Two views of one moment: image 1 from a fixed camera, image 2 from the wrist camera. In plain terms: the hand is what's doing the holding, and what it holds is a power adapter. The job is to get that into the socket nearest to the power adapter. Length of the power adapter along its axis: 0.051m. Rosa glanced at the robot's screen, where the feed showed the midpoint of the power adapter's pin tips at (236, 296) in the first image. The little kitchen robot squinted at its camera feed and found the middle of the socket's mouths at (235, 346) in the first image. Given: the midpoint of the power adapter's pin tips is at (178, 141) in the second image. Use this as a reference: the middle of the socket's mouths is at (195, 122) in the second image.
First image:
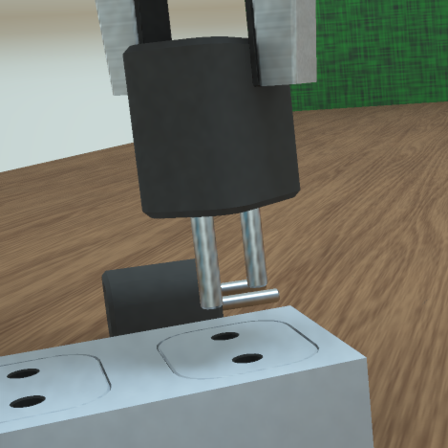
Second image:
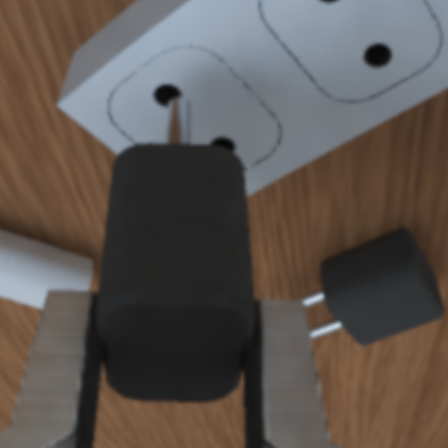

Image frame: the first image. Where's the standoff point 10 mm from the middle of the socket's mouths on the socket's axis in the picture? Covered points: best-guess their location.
(231, 301)

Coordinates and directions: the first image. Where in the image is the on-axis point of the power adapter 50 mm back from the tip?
(208, 48)

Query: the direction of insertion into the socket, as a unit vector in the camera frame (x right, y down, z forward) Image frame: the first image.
[0.07, 0.98, 0.18]

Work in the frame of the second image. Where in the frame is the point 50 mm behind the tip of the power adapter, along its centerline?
(174, 354)

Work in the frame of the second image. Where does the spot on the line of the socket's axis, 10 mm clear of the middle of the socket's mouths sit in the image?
(195, 150)

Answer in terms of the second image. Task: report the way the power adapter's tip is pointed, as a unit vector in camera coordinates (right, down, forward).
[0.00, -0.83, 0.56]

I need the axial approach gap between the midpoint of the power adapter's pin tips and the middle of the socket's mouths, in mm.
12 mm

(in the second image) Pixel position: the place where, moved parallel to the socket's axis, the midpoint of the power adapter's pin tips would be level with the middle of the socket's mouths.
(180, 107)

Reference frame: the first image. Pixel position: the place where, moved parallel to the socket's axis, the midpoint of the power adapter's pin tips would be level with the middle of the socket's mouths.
(242, 353)

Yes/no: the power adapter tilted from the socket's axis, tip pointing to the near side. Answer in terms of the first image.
Yes

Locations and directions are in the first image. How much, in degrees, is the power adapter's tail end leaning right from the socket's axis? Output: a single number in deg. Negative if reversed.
0

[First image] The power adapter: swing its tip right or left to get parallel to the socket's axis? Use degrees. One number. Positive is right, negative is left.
0

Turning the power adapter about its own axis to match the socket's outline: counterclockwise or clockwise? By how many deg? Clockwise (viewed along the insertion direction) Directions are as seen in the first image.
Counterclockwise, 43°

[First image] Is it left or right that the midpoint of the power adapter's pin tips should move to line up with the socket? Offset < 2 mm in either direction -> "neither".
neither

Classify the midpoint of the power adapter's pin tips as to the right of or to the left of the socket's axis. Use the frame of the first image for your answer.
Right

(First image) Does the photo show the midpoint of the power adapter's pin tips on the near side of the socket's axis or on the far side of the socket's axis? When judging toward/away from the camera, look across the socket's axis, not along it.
Near side

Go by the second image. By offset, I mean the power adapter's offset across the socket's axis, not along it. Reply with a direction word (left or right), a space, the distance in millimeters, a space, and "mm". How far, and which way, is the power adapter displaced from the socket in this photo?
left 4 mm

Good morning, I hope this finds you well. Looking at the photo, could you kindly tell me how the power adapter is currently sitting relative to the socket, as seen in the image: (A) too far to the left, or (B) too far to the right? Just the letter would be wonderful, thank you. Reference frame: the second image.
A

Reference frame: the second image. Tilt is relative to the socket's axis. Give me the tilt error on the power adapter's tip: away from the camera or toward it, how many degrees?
Toward the camera, 2°

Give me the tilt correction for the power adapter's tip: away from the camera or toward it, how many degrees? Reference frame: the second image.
Away from the camera, 2°
